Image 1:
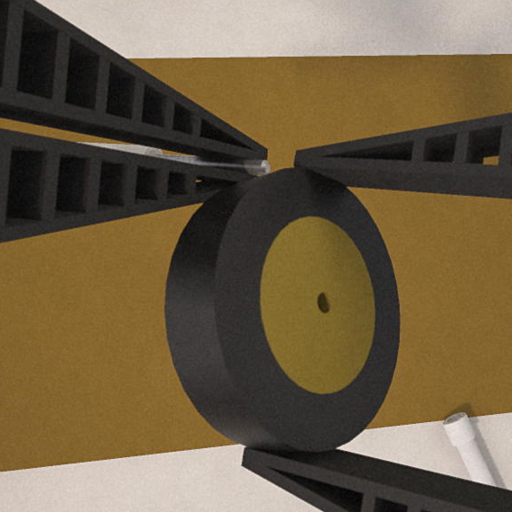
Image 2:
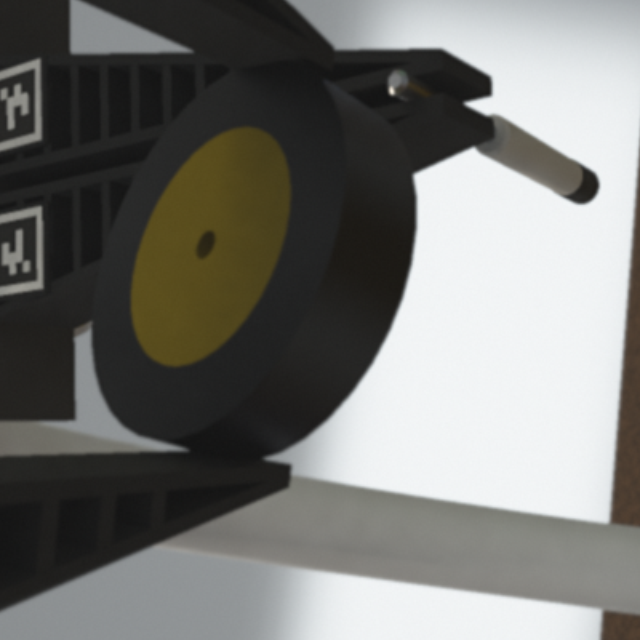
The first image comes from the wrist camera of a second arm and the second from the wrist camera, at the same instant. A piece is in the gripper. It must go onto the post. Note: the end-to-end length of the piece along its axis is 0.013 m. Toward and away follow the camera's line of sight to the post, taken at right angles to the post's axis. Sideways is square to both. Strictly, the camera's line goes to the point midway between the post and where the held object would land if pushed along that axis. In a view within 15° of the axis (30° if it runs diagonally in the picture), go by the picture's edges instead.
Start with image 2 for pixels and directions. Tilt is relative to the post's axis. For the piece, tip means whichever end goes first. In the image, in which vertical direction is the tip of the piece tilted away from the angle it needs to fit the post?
Down
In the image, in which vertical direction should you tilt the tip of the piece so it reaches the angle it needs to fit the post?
Up
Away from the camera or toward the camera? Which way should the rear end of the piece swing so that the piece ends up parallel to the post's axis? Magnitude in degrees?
Toward, 19 degrees
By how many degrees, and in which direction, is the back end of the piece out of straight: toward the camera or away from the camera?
19°, away from the camera
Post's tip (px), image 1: [267, 167]
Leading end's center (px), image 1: [274, 309]
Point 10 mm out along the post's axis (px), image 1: [307, 170]
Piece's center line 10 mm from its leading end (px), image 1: [312, 304]
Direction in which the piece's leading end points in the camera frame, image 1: [-0.81, 0.18, 0.55]
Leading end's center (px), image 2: [283, 279]
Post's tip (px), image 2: [394, 80]
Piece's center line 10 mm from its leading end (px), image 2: [223, 252]
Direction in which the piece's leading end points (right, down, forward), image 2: [0.63, 0.27, 0.73]
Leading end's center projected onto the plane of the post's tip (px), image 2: [331, 289]
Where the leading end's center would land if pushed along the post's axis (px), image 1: [224, 301]
